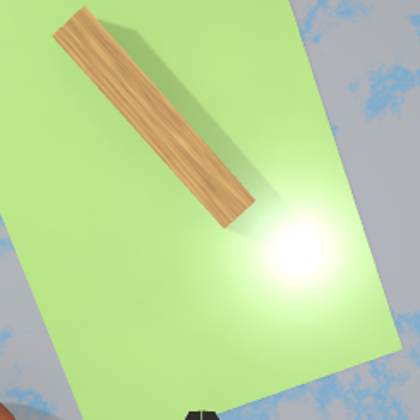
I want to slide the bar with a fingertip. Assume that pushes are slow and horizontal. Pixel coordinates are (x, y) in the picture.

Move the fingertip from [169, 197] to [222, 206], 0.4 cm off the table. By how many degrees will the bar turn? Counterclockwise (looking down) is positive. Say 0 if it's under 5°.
11
